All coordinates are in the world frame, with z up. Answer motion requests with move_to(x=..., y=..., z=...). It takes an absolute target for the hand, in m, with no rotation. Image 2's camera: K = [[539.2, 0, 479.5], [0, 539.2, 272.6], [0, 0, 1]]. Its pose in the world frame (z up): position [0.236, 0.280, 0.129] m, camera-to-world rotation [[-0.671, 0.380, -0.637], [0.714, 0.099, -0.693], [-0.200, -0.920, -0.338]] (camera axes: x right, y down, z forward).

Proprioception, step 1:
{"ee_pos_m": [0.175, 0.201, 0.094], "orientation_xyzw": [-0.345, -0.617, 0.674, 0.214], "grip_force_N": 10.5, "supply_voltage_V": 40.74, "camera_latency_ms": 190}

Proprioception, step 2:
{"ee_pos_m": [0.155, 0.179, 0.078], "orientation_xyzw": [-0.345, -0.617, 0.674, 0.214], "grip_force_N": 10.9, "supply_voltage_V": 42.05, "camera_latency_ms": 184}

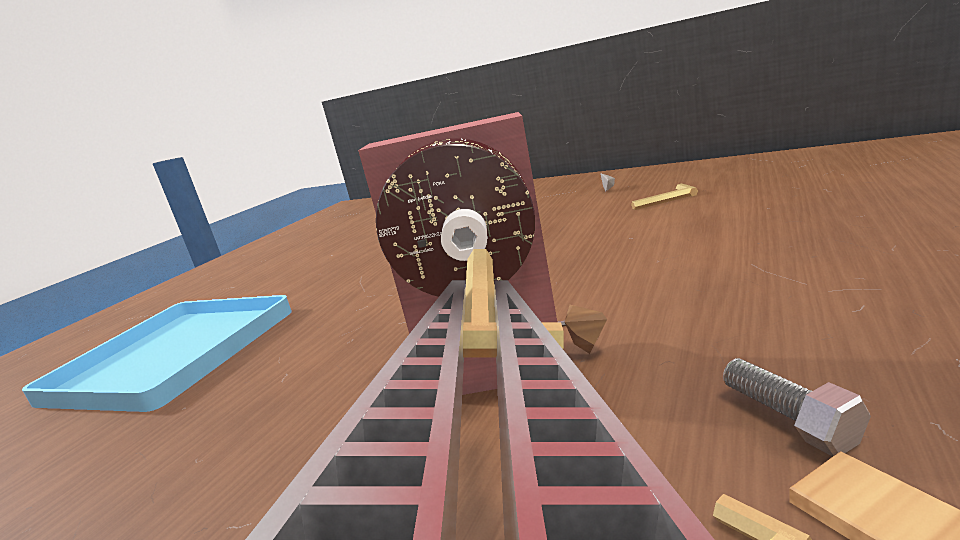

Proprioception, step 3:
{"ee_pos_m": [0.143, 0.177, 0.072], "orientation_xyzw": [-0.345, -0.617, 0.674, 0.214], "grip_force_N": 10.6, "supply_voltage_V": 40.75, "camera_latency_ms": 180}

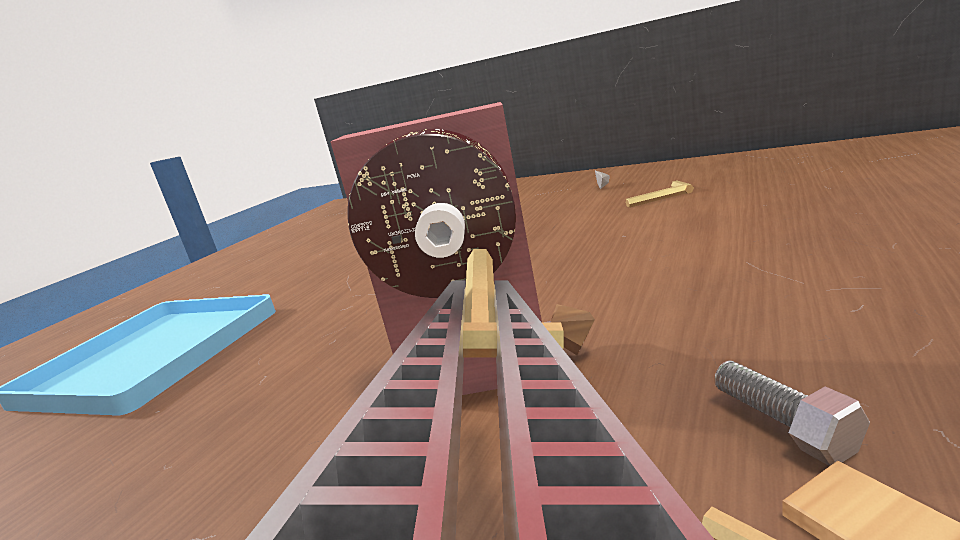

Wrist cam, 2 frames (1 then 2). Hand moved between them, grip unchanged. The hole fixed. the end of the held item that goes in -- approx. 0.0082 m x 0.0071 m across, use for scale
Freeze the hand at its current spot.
move_to(x=0.143, y=0.177, z=0.072)
